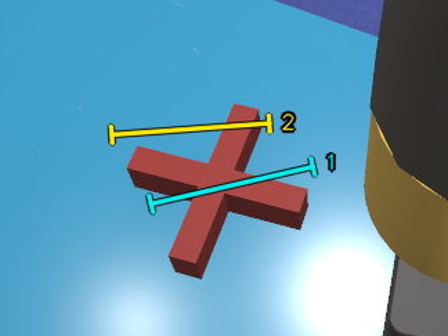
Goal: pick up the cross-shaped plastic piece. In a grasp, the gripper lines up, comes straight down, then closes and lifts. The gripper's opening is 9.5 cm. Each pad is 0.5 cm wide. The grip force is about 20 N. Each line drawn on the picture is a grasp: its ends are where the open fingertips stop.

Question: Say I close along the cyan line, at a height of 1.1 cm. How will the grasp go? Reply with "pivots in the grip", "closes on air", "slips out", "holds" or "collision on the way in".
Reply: holds
